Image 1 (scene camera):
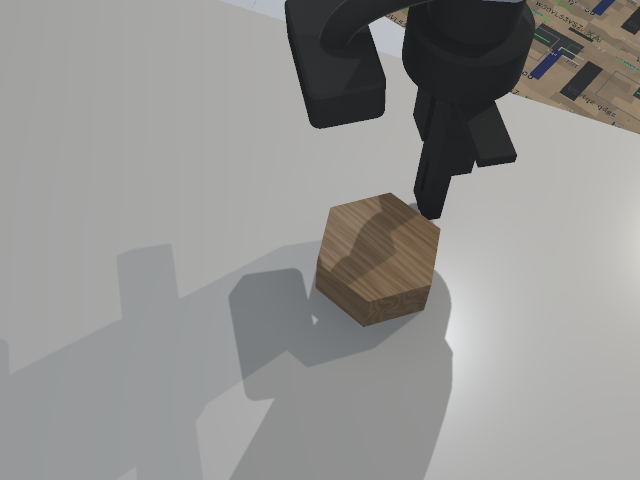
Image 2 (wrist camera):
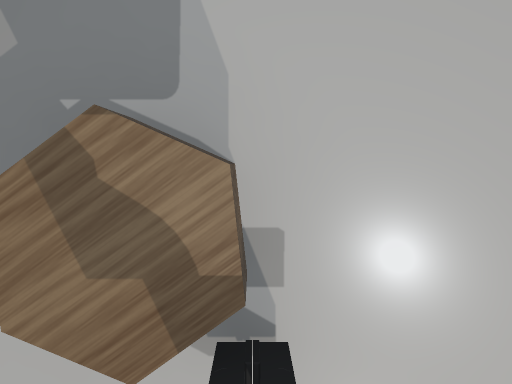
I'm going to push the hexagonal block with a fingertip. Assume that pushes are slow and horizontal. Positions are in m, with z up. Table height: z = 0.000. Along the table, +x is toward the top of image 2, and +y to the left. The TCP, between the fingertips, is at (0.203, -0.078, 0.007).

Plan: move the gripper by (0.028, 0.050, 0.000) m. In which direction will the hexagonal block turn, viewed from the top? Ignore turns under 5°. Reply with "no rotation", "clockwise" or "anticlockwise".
clockwise

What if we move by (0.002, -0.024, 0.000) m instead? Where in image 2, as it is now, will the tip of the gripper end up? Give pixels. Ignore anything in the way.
(325, 350)

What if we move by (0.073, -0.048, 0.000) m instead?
(409, 127)
